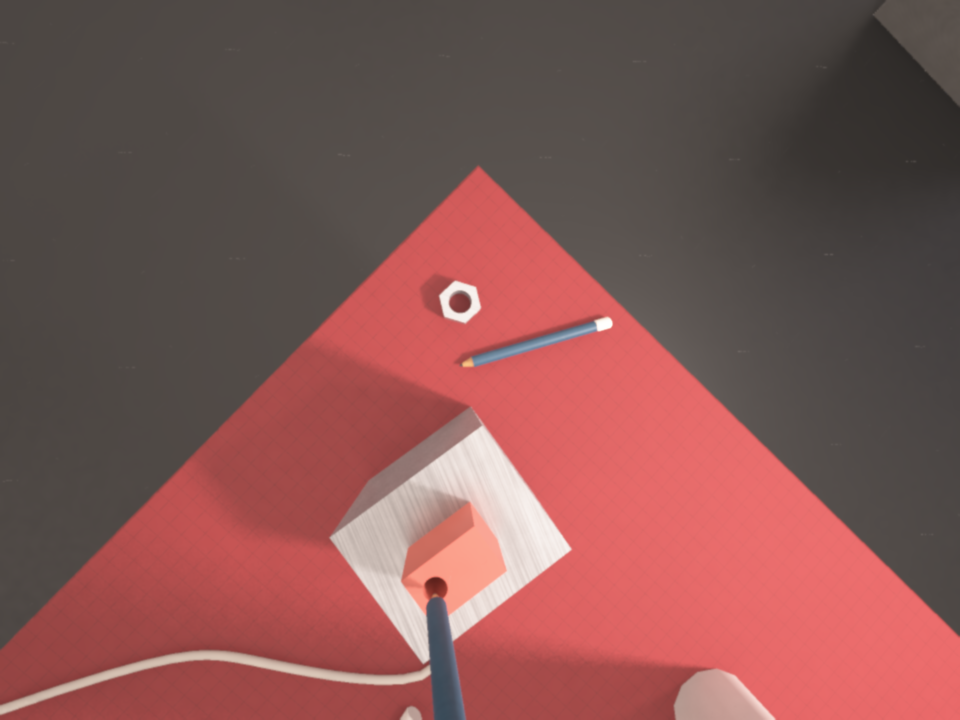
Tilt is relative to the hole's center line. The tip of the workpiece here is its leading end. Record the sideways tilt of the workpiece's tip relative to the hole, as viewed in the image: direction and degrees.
Left, 5°

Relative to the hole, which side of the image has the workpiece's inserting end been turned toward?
Left

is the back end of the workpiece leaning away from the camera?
no

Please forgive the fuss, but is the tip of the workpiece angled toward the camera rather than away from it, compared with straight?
No

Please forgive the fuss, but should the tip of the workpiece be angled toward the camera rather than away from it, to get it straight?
Yes
